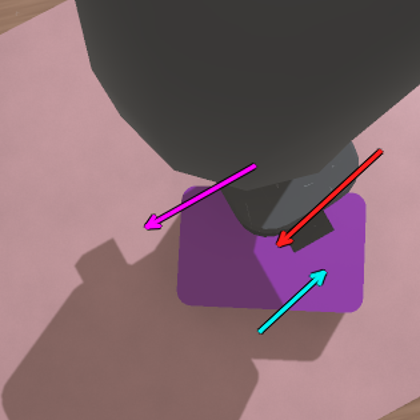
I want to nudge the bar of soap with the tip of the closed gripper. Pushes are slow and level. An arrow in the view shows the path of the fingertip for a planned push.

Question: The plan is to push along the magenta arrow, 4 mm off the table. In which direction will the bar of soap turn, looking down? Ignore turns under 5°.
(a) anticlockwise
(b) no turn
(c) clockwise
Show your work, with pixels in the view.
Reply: The push goes from (254, 166) to (147, 226).
In the view, it goes mostly left.
The center of mass is at (271, 249).
The push's line passes above the center of mass.
Pushing left, above the center of mass, turns it counterclockwise.
Answer: a
